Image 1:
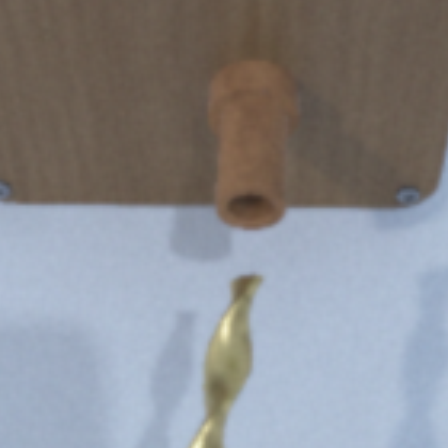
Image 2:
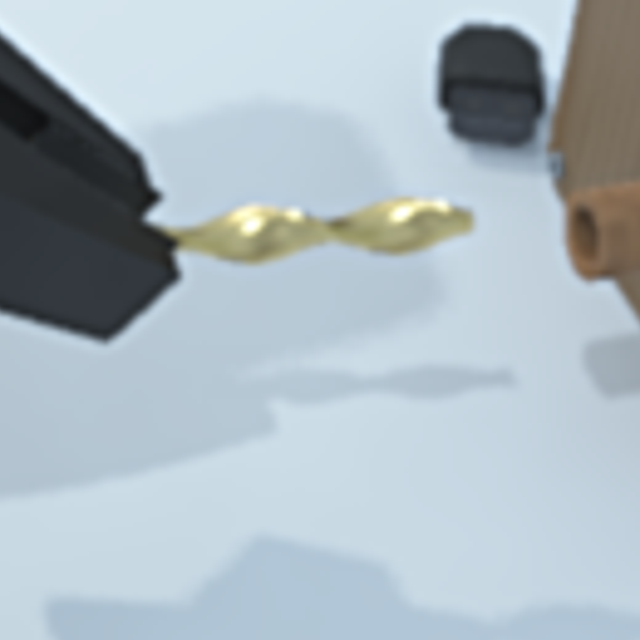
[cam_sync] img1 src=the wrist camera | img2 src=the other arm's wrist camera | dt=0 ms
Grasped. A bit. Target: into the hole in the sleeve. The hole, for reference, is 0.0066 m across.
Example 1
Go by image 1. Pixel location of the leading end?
(246, 281)

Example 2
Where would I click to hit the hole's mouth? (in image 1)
(250, 209)

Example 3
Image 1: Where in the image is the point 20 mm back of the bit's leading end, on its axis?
(212, 432)

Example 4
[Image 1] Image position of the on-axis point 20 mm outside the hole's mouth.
(247, 336)

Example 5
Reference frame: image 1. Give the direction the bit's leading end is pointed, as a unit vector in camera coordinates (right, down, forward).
[0.18, -0.74, 0.65]

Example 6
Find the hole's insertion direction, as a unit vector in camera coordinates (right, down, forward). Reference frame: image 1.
[0.00, -0.70, 0.72]

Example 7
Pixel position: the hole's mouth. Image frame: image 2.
(583, 236)

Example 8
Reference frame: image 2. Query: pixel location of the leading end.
(469, 221)

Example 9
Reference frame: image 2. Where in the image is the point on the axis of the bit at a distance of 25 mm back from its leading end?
(232, 237)

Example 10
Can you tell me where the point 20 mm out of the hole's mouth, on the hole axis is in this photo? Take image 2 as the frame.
(415, 260)

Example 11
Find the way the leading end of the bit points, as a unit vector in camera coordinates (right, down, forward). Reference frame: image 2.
[1.00, -0.06, -0.02]

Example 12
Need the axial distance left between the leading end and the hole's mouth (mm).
14.4 mm

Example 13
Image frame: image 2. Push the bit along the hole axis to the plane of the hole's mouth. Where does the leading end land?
(590, 205)

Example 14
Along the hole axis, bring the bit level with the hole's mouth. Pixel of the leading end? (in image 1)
(249, 192)

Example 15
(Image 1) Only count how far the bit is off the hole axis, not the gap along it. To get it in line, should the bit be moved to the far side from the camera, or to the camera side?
To the far side from the camera, 4.2 mm.

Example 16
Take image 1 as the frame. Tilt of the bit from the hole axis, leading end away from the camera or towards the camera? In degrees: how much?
towards, 5°

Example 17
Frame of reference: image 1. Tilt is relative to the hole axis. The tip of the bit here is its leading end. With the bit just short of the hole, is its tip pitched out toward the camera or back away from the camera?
Out toward the camera

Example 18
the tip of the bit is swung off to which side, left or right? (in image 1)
right

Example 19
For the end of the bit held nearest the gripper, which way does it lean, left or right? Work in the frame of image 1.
left
